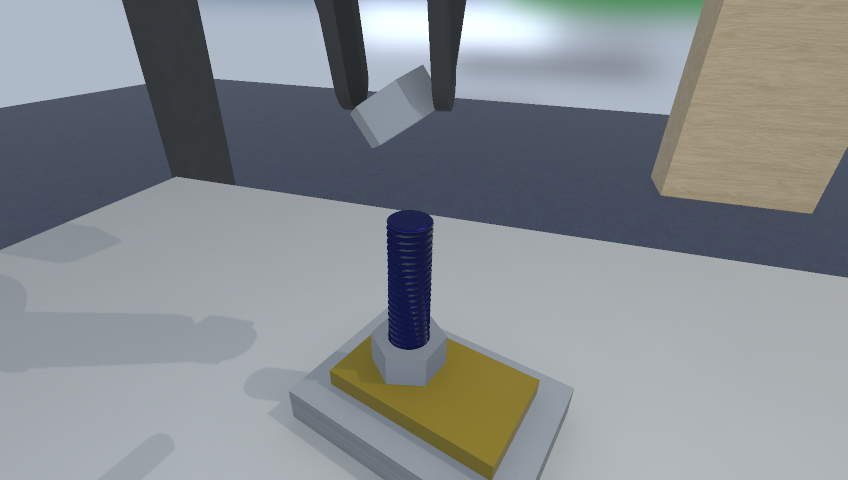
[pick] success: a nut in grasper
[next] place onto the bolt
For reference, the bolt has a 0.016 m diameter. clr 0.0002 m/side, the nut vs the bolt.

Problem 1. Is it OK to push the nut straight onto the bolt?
No. Tilt the nut's top 33° right and 11° toward the camera, pivoting on its lower end. Move the nut 1 mm right and 19 mm toward the camera. Then guide it straight on.
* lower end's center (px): (407, 126)
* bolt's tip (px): (410, 219)
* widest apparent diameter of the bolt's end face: 44 px
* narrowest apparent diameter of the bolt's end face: 19 px
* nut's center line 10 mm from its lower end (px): (391, 99)
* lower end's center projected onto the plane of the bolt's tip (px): (406, 196)
